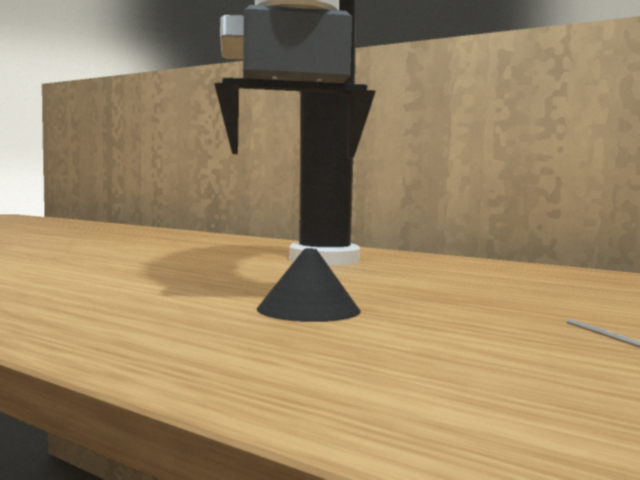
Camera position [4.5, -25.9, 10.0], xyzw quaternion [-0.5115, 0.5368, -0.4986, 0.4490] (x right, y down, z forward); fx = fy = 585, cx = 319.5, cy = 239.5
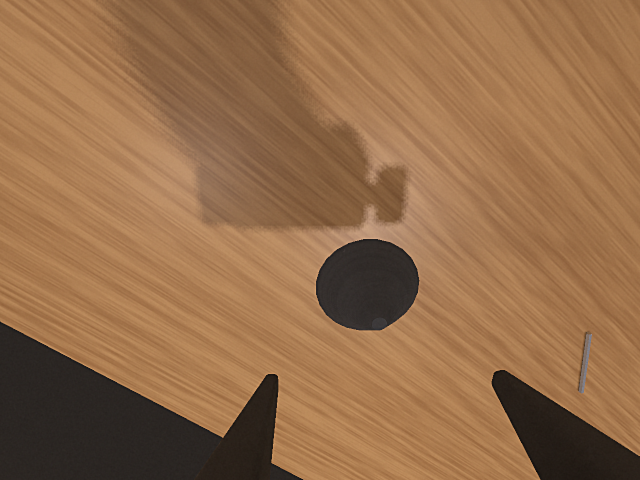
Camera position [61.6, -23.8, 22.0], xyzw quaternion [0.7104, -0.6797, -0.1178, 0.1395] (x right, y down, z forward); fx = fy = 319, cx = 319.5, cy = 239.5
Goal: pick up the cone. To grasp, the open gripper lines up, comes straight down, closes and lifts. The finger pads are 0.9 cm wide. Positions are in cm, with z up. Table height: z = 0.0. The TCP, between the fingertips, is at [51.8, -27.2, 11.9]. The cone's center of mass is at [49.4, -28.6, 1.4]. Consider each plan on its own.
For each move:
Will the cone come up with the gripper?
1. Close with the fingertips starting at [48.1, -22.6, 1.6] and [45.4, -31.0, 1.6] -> No
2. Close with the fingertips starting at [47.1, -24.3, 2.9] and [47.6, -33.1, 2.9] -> No
